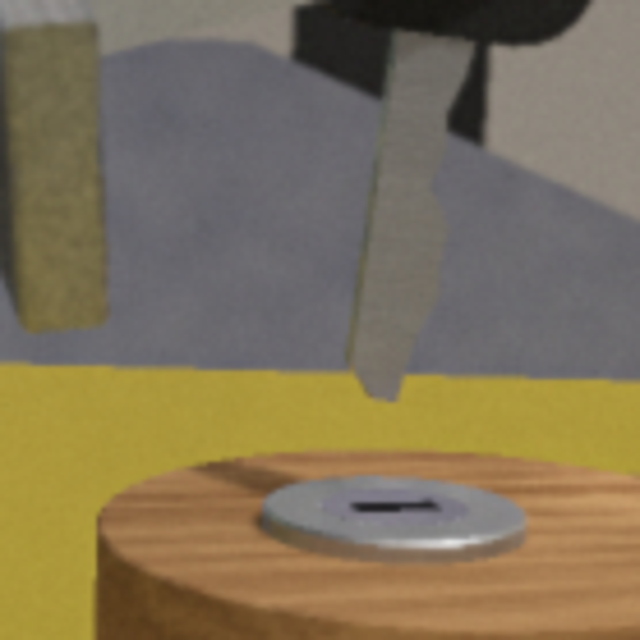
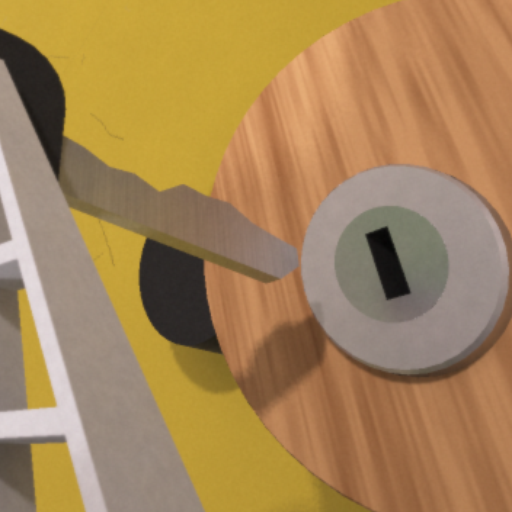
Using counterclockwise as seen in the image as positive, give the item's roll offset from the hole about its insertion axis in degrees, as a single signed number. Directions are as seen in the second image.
-2

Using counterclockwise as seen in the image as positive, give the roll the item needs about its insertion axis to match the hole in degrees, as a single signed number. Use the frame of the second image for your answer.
2

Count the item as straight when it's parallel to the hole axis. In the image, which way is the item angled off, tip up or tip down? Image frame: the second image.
Tip down

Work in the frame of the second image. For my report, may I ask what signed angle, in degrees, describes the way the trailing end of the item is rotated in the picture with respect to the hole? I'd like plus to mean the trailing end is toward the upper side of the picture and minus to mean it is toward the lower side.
+5°

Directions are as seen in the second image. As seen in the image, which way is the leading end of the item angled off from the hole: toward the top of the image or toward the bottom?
bottom

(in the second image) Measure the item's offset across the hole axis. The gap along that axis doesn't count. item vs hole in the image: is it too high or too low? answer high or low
low

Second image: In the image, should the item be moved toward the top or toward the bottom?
Top

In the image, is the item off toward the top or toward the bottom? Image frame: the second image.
Bottom

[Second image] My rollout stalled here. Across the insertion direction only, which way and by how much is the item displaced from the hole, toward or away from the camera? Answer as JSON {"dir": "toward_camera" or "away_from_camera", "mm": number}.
{"dir": "away_from_camera", "mm": 4.8}

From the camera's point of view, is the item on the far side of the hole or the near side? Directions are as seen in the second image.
The far side

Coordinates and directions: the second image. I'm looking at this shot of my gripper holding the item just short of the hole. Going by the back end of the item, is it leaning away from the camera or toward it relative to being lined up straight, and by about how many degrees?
Away from the camera, 5°

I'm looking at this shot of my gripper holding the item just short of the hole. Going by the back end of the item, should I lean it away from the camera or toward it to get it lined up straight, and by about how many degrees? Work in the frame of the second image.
Toward the camera, 5°
